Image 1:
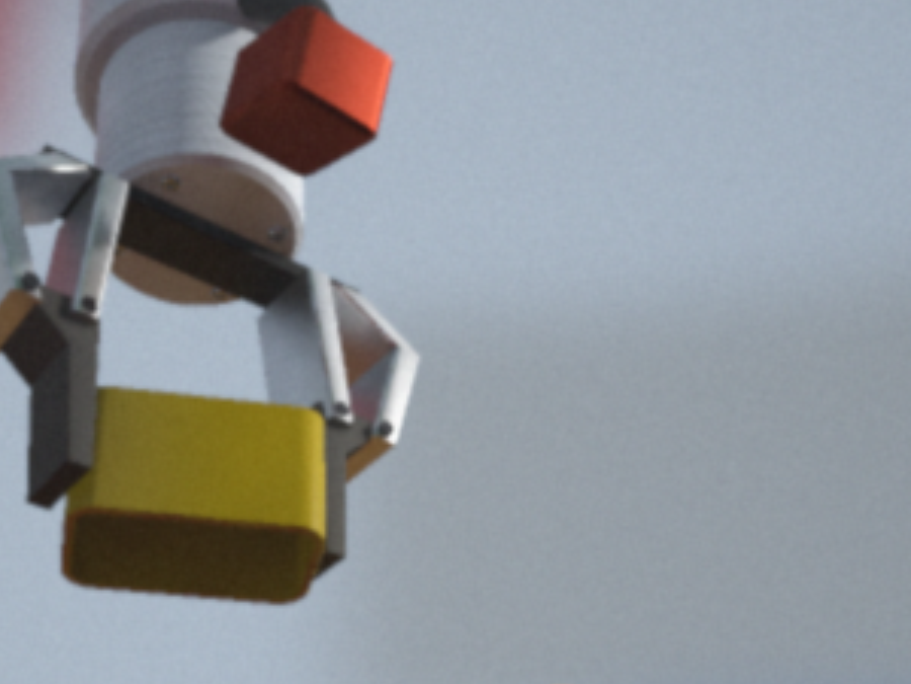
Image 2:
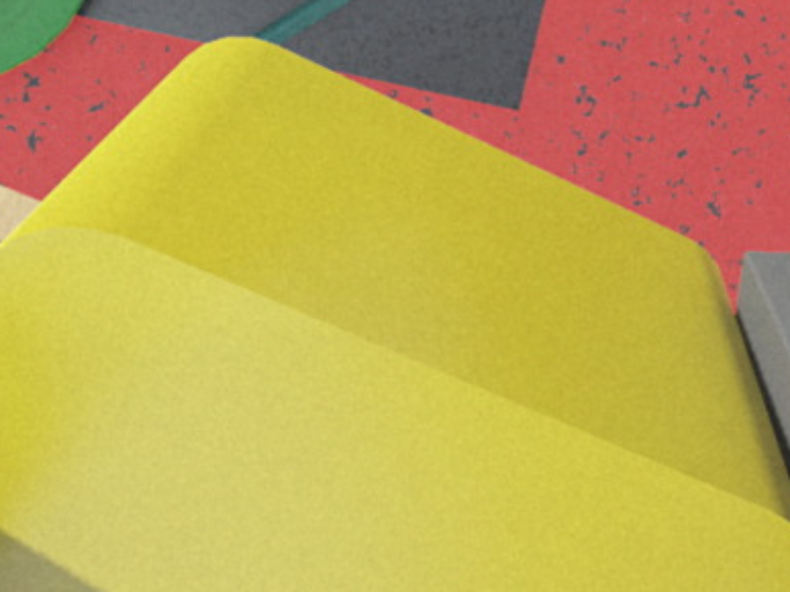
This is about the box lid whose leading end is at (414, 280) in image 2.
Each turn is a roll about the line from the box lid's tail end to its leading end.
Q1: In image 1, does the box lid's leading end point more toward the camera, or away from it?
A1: toward
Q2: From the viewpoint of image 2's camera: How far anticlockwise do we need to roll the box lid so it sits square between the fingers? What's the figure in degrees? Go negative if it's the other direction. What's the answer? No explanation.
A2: 25
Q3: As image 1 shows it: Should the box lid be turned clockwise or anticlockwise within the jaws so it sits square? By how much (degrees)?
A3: clockwise, 25°
